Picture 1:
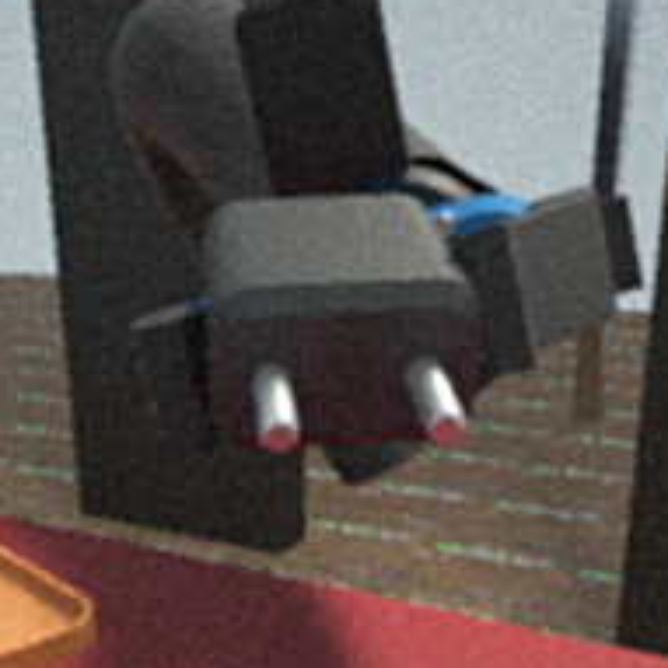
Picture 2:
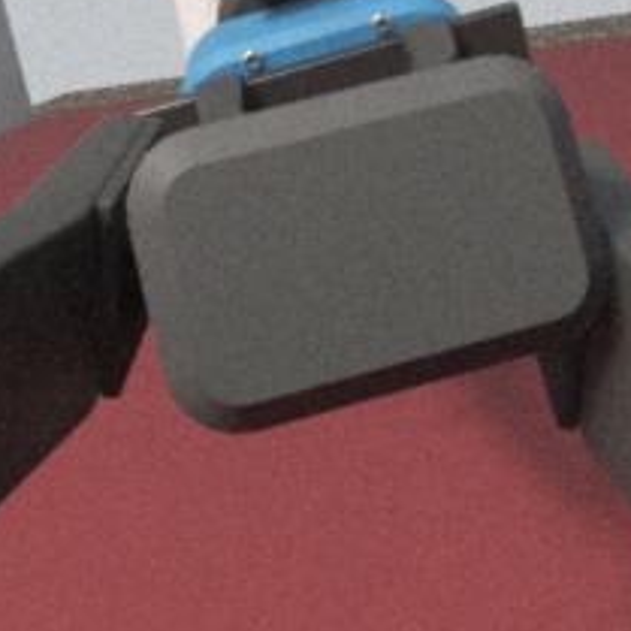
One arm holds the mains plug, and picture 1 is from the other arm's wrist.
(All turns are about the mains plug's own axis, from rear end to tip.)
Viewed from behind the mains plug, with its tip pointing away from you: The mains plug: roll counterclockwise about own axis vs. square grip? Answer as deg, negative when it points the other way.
17
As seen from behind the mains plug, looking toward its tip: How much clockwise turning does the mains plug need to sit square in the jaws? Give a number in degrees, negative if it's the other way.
17
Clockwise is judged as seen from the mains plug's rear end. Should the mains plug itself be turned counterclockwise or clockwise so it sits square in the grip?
clockwise
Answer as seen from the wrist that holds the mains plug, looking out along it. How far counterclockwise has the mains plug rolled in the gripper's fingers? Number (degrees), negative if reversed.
17
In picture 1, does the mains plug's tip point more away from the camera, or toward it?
toward
